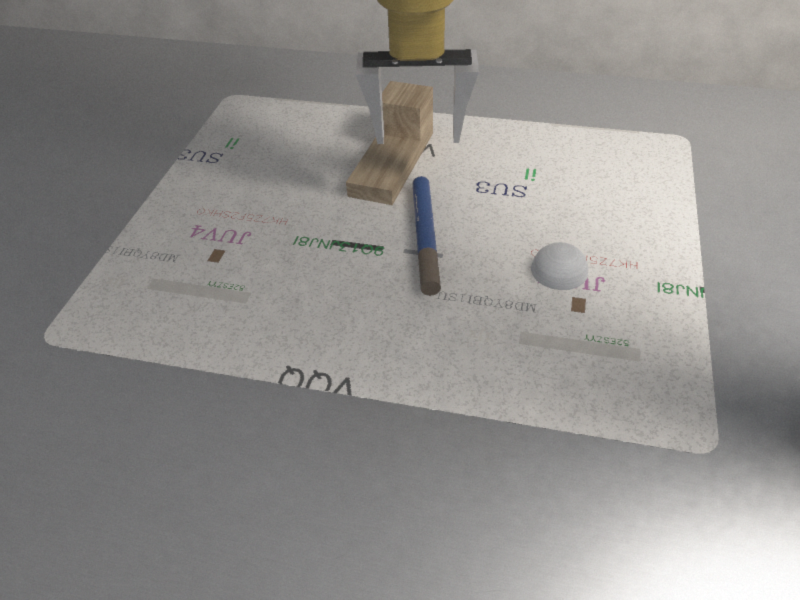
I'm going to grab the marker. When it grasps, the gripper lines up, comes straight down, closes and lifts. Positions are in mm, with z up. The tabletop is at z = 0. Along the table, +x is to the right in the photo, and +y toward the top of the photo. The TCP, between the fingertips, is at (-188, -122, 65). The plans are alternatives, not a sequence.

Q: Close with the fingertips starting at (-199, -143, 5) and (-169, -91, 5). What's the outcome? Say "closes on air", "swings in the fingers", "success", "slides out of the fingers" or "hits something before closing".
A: hits something before closing

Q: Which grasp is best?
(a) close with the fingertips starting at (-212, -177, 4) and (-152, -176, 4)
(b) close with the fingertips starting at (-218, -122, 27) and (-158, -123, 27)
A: (a)

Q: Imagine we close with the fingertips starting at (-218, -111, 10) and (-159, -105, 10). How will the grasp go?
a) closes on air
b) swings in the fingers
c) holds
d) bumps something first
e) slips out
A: d
